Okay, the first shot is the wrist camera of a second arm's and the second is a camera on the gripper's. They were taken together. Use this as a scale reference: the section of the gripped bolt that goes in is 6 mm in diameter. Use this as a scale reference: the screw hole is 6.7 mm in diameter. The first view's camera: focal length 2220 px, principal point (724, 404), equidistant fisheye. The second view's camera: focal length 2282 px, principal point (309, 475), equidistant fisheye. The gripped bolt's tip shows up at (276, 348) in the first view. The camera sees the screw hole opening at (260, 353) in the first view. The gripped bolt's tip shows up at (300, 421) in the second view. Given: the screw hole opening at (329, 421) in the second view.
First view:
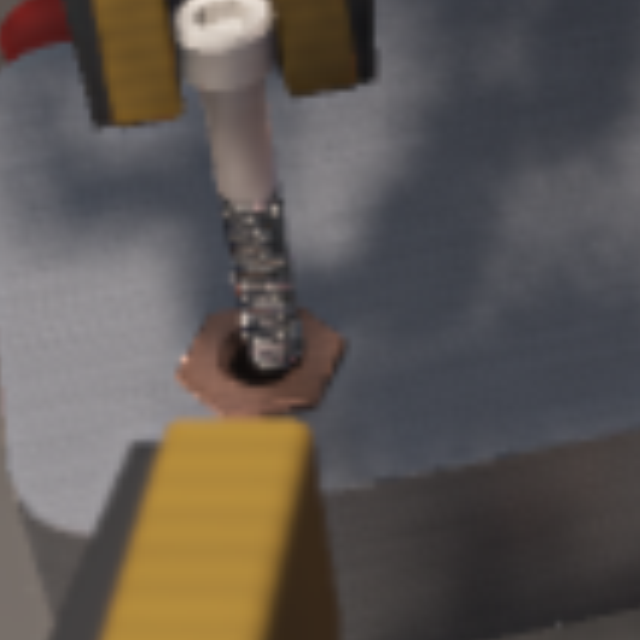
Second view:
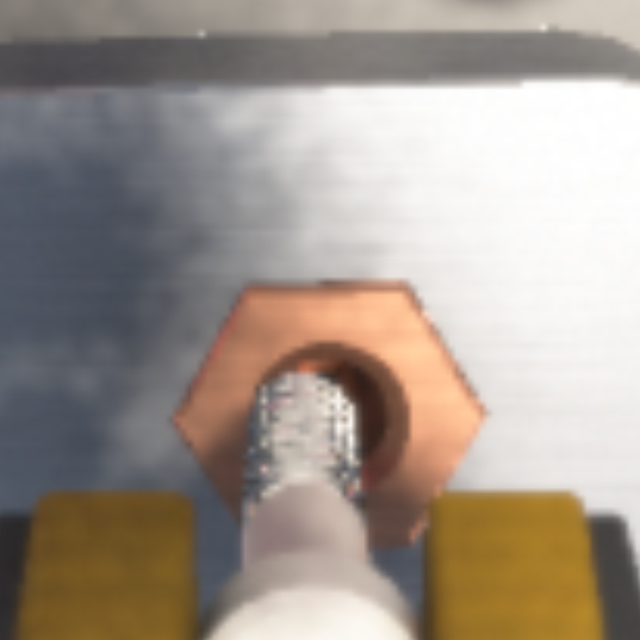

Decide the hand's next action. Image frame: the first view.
Move the gripped bolt 1.6 mm to the left. Then slide it straight in.
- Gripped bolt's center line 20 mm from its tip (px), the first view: (250, 198)
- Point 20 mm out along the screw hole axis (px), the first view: (236, 203)
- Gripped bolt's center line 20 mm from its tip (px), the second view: (304, 532)
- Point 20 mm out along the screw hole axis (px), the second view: (333, 532)
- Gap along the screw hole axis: 0.4 mm
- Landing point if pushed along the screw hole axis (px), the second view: (300, 419)
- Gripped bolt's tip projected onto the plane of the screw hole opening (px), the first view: (276, 351)
